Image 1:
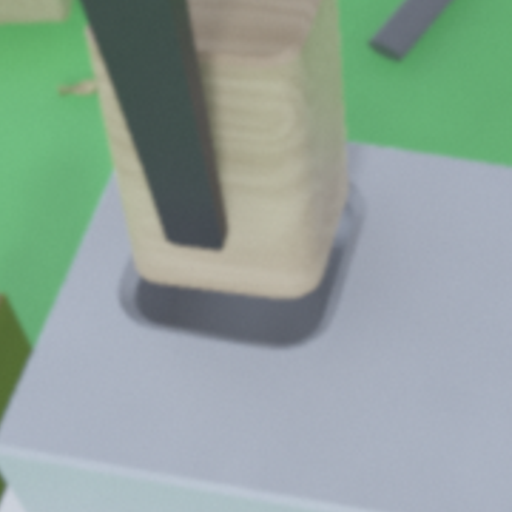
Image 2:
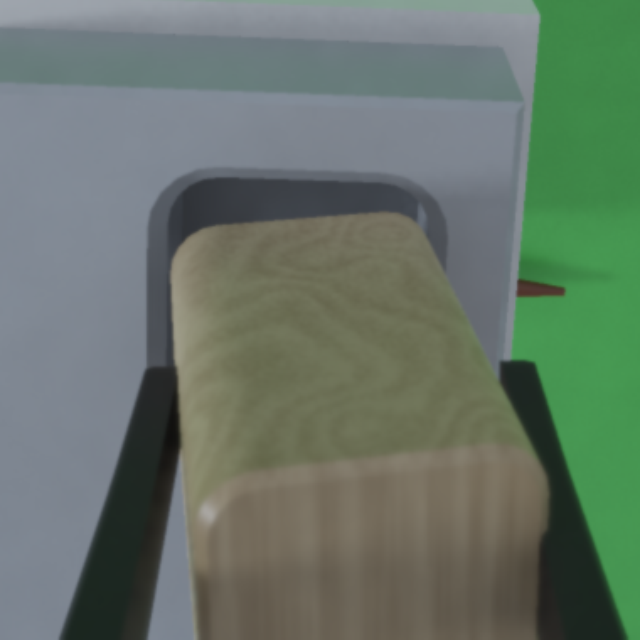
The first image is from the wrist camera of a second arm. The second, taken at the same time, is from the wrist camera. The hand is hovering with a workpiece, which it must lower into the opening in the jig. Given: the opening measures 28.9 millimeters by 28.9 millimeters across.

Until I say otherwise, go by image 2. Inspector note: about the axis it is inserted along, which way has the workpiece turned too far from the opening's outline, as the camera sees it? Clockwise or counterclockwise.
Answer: counterclockwise
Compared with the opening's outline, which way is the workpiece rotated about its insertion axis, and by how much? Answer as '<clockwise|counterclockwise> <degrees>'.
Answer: counterclockwise 3
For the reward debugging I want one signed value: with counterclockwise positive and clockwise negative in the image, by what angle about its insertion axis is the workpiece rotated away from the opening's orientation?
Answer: 3°
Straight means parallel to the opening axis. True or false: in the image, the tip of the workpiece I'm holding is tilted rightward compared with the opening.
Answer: False
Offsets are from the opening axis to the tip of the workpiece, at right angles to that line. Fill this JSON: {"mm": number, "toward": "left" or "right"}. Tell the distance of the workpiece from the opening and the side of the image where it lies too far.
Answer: {"mm": 0.9, "toward": "right"}
